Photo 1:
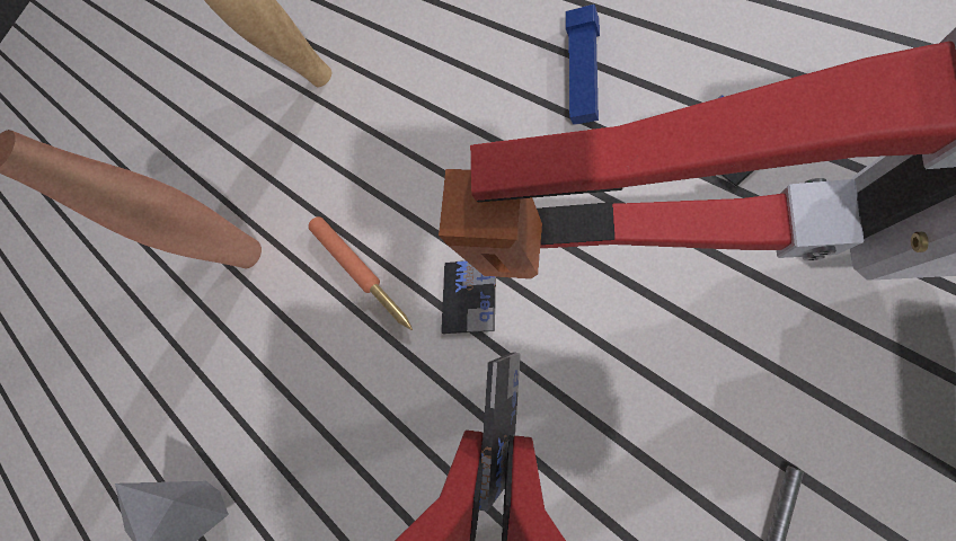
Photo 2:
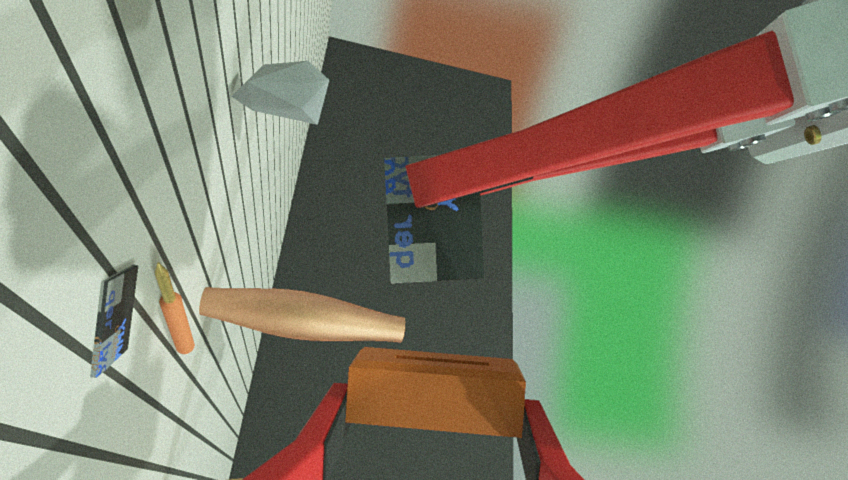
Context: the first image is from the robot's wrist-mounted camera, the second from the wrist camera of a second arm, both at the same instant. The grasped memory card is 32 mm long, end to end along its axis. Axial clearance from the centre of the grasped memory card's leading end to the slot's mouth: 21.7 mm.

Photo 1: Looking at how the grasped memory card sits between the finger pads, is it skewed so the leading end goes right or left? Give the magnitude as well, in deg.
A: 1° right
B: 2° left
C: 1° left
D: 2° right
B
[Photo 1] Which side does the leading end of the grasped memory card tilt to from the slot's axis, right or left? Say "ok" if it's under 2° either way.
ok
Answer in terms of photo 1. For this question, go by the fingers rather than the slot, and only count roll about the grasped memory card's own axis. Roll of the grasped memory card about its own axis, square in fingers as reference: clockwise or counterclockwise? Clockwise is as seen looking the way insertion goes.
Counterclockwise
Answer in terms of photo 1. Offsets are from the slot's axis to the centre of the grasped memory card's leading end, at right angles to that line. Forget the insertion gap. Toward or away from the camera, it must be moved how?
Toward the camera
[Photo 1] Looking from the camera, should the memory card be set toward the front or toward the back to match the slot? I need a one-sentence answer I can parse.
It should be set toward the front.
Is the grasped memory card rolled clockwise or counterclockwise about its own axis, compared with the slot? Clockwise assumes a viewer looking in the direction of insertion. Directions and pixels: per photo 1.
Counterclockwise
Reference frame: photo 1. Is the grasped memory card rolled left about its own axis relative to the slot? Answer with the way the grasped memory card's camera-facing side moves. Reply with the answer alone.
Yes
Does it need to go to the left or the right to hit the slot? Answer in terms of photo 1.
left
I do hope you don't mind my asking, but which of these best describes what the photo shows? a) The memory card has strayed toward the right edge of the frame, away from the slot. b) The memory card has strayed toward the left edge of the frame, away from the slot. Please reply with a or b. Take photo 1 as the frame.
a
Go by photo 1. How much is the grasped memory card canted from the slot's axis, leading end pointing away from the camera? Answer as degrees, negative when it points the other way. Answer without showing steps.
-7
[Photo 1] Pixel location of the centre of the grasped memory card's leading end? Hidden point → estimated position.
(505, 356)
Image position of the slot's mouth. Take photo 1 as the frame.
(497, 263)
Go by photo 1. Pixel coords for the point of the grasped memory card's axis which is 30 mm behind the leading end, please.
(497, 484)
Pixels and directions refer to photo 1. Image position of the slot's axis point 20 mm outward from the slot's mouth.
(489, 347)
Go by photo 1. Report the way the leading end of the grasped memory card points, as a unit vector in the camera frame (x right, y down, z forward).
[0.07, -1.00, 0.03]
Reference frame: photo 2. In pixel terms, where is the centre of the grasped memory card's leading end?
(437, 280)
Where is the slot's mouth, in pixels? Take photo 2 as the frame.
(442, 360)
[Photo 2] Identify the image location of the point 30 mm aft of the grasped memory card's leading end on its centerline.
(431, 164)
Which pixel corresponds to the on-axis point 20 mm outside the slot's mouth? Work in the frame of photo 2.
(447, 286)
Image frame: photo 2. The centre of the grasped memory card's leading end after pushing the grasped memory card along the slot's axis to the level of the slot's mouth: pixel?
(431, 363)
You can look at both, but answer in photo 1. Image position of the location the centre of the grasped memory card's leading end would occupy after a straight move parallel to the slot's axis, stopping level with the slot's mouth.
(513, 266)
